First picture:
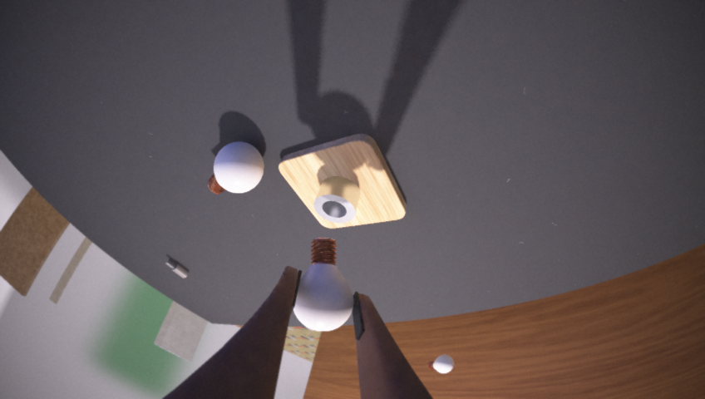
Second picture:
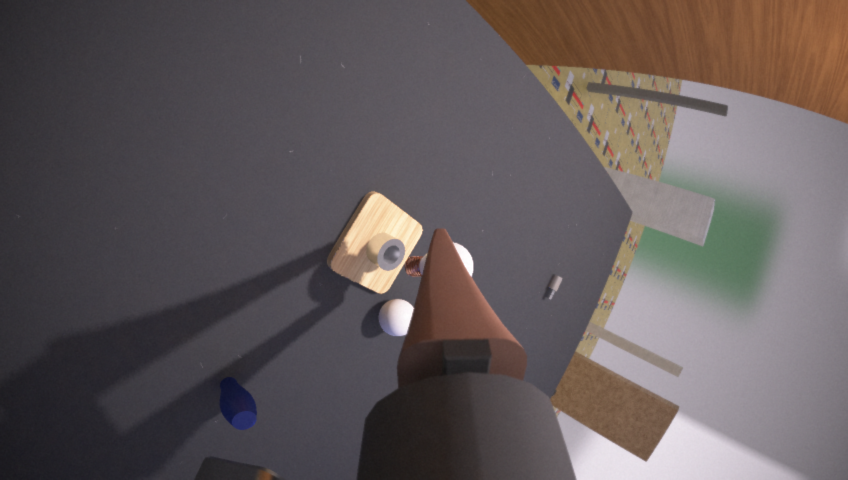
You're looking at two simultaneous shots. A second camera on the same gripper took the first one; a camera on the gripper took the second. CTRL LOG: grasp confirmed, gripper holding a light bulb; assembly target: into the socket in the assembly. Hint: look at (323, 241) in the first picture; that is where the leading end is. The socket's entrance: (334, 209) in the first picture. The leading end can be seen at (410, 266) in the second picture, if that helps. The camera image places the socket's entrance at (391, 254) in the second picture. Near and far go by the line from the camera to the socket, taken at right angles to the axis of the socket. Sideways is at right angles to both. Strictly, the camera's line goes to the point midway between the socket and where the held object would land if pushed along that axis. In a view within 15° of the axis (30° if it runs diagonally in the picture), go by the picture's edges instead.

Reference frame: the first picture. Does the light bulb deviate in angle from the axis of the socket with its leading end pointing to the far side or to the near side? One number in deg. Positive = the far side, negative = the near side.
-15
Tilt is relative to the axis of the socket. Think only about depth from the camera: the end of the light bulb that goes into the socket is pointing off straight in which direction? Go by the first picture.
Toward the camera
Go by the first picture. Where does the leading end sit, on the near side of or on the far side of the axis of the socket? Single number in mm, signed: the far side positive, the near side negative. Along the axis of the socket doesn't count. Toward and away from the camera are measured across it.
0.1
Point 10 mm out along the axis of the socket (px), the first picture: (329, 225)
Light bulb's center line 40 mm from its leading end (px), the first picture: (322, 328)
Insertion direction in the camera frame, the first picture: [0.21, -0.73, 0.65]
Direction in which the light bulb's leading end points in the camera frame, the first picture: [-0.01, -0.91, 0.41]
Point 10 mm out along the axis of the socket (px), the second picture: (401, 260)
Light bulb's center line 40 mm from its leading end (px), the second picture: (467, 267)
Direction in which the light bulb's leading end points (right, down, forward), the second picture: [-0.76, 0.04, 0.65]
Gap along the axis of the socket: 19.6 mm
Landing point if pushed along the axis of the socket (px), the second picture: (391, 254)
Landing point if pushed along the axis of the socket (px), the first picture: (334, 209)
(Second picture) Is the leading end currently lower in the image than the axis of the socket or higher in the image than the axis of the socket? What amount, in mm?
Higher, 0.1 mm
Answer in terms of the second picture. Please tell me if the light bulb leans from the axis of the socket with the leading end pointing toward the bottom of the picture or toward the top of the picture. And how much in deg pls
Down, 21°
